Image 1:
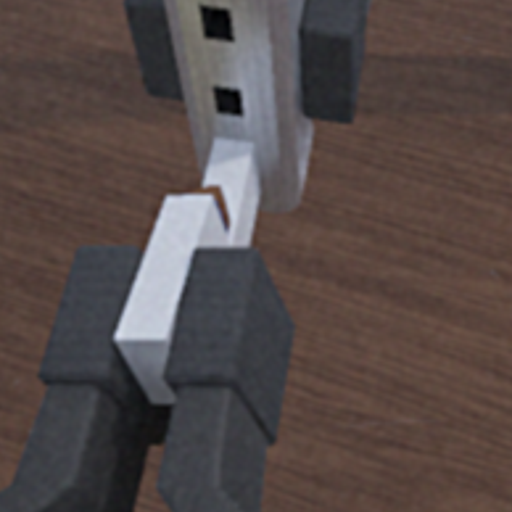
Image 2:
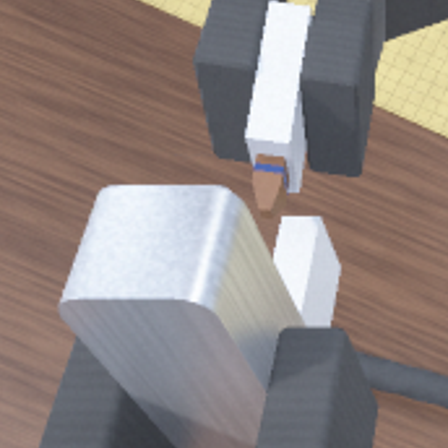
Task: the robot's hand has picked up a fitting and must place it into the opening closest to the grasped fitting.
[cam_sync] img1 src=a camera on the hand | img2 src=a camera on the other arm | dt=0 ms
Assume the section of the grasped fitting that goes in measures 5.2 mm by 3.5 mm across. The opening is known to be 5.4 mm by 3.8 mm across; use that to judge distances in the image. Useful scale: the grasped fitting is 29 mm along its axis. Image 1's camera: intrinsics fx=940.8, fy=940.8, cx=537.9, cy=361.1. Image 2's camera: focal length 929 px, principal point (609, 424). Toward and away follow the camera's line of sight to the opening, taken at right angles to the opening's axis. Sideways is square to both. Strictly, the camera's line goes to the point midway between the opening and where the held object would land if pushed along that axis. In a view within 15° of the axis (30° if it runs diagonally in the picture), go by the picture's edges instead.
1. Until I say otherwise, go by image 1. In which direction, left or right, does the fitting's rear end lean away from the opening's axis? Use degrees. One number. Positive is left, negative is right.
3
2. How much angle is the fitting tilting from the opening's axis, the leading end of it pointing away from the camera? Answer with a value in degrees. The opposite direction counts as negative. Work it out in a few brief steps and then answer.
Leading end at (217, 191)
20 mm back along its center line: (178, 309)
If it were straight, that would be at (185, 326)
The difference has a component of 12.7 px closer to the camera
At about 4.02 px/mm, that's 12.7 / 4.02 = 3.2 mm
Its rear end leans asin(3.2 / 20) = 9° that way, so its leading end points farther from the camera
Answer: 9
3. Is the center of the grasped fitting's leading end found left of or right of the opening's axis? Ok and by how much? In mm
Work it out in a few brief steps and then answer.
Leading end at (217, 191), opening at (228, 101)
Gap along the axis ≈ 15.1 mm
Pushed straight in, it lands at (237, 102)
Its miss has a component of 8.9 px right
Scale that way ≈ 7.92 px/mm
Offset = 8.9 / 7.92 = 1.1 mm
Answer: 1.1 mm right
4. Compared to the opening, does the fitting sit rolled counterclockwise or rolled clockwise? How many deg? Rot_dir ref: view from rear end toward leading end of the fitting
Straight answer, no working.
12° counterclockwise
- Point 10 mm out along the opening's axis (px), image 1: (214, 159)
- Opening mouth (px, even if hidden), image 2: (253, 308)
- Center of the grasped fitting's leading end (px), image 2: (265, 214)
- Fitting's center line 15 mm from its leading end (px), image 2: (281, 117)
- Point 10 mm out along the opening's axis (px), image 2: (268, 245)
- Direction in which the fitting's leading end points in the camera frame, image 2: [-0.02, 0.94, -0.33]
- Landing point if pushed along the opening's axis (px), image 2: (243, 308)
